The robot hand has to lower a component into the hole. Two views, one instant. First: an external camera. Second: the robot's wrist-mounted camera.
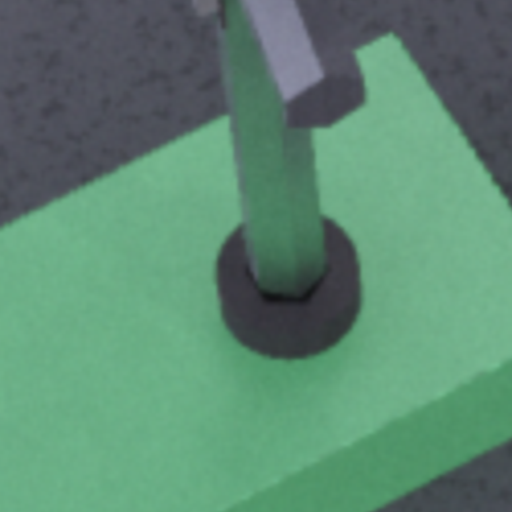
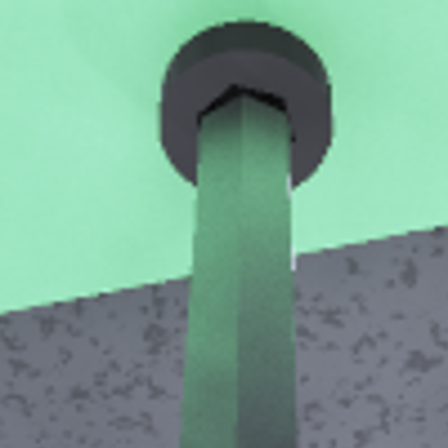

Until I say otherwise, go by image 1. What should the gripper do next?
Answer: Twist the component 11° counterclockwise, as seen from its tail end. Then guide it straight in.
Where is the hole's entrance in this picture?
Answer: (287, 270)
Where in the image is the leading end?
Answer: (287, 265)
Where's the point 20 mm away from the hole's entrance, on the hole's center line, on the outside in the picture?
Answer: (277, 182)
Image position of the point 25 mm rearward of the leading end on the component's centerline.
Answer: (274, 154)
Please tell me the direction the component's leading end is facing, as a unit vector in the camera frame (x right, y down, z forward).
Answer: [0.00, 0.44, 0.90]
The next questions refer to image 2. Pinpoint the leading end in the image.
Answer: (245, 134)
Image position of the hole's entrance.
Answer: (245, 128)
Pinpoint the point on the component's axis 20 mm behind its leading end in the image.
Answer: (243, 251)
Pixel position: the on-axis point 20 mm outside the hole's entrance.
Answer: (243, 243)
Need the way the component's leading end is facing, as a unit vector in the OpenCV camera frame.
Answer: [-0.01, -0.56, 0.83]
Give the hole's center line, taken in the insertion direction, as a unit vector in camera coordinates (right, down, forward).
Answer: [-0.01, -0.56, 0.83]
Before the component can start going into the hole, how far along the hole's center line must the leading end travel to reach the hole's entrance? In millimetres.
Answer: 1.1 mm
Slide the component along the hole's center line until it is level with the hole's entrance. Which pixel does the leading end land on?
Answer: (245, 128)
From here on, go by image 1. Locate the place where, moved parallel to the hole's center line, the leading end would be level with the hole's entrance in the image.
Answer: (287, 270)
